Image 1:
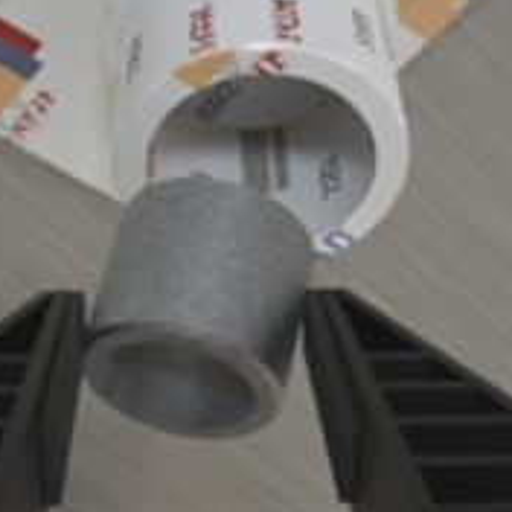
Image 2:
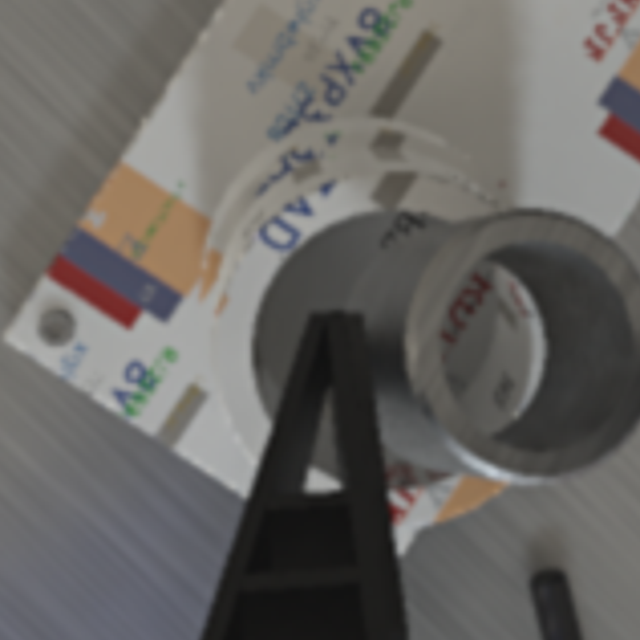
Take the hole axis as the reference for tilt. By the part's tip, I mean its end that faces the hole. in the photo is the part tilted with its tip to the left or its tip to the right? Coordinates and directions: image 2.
left

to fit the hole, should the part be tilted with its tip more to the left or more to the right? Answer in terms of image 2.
right

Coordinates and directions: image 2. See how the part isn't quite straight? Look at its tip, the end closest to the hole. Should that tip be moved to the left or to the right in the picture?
Right

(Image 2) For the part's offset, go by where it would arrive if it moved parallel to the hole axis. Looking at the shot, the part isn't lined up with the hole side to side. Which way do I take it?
Left

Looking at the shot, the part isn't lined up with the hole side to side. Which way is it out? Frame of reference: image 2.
Right

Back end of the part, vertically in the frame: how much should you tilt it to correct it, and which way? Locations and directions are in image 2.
11°, down

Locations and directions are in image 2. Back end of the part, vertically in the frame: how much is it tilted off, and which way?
11°, up

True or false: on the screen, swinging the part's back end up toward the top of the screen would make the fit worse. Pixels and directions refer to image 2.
True

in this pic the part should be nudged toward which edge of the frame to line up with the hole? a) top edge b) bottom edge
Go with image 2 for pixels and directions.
b

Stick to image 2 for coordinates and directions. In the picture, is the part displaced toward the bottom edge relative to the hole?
No
